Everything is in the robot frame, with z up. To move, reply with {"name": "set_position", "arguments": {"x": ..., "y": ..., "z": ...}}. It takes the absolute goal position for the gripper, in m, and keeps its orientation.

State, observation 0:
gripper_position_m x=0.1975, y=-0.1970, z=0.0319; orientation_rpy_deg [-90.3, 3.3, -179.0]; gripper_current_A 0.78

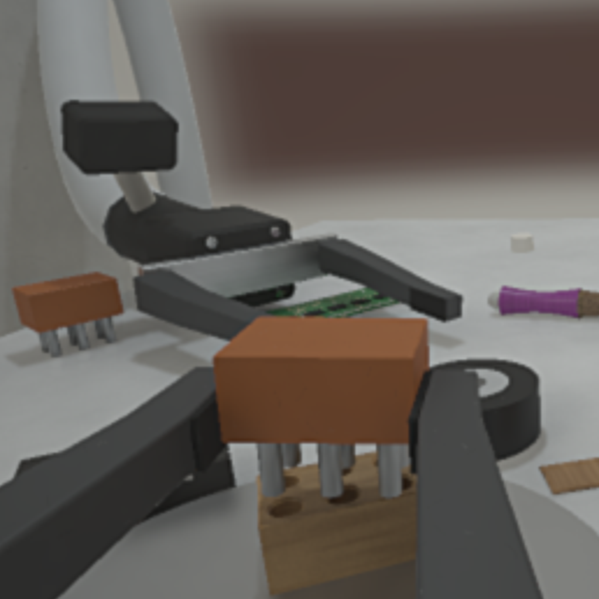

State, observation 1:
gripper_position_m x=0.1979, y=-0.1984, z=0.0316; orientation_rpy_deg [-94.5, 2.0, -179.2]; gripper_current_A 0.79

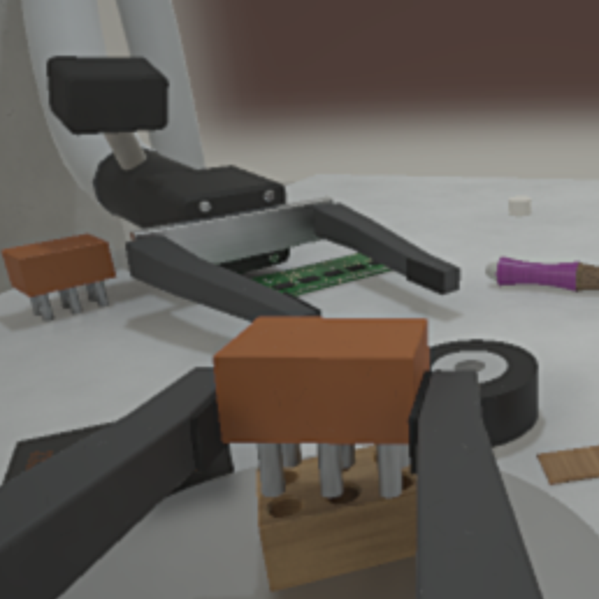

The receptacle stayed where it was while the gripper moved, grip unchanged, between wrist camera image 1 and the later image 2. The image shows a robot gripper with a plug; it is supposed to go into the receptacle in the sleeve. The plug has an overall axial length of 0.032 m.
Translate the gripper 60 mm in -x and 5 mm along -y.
{"name": "set_position", "arguments": {"x": 0.1379, "y": -0.2034, "z": 0.0316}}
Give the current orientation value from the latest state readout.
[-94.5, 2.0, -179.2]
